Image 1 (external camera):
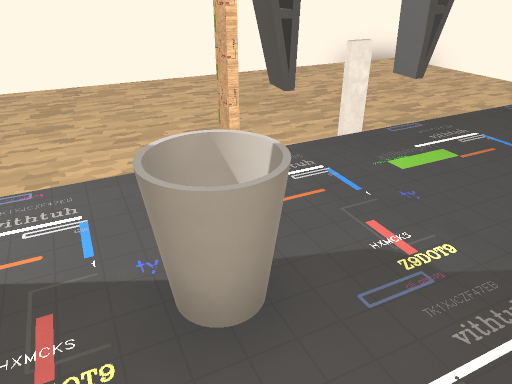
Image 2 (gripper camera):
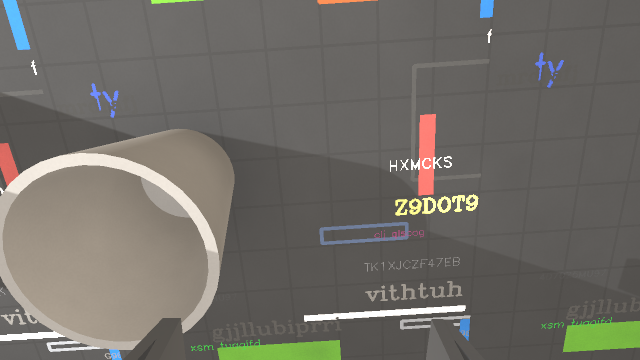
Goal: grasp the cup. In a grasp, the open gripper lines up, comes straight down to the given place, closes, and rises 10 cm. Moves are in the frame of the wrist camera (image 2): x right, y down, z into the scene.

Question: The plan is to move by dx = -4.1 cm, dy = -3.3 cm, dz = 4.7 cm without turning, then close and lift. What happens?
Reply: It's held firmly, and lifts cleanly.

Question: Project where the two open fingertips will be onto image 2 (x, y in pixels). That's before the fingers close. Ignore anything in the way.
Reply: [116, 200] and [282, 202]

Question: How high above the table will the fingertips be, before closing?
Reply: 5.2 cm

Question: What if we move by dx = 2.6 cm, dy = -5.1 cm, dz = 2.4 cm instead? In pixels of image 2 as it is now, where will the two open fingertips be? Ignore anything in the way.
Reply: [296, 143] and [492, 146]

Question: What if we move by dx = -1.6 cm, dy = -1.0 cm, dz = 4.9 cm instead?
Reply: [186, 262] and [349, 264]

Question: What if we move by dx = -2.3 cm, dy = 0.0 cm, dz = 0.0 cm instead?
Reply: [91, 344] and [336, 345]

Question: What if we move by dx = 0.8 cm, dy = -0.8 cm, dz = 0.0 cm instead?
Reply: [216, 309] and [460, 310]

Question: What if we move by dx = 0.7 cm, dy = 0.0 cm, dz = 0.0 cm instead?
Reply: [212, 344] and [456, 345]
